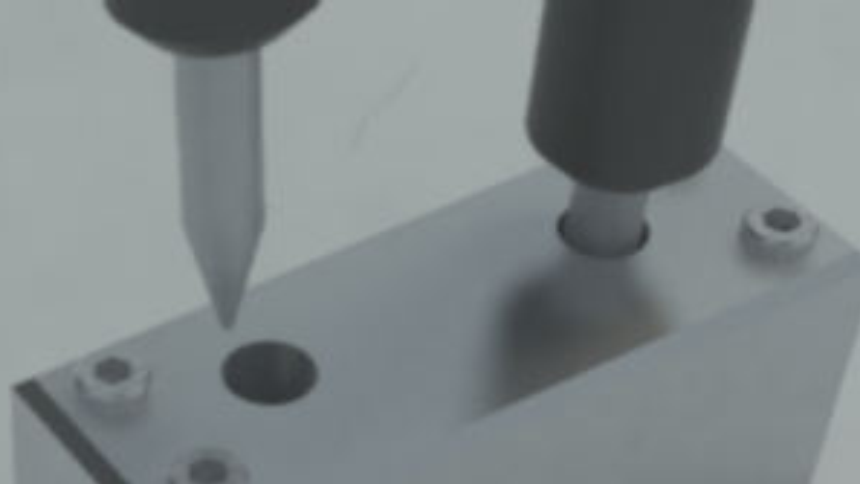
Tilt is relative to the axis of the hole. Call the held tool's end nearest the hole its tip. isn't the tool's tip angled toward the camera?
yes

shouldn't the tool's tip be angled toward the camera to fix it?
no

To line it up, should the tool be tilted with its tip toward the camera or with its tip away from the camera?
Tilt it 4.1° with its tip away from the camera.

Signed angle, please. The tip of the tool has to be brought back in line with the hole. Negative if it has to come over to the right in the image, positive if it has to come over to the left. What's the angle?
4.2°

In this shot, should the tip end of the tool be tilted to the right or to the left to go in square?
It should be tilted to the left.

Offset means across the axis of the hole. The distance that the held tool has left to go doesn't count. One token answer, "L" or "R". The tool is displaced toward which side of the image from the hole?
L

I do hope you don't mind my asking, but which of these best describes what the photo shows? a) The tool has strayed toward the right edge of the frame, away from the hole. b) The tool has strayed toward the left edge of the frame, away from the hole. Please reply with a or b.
b

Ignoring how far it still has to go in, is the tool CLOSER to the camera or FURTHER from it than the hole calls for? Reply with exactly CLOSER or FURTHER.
CLOSER

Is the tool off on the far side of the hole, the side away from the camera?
No
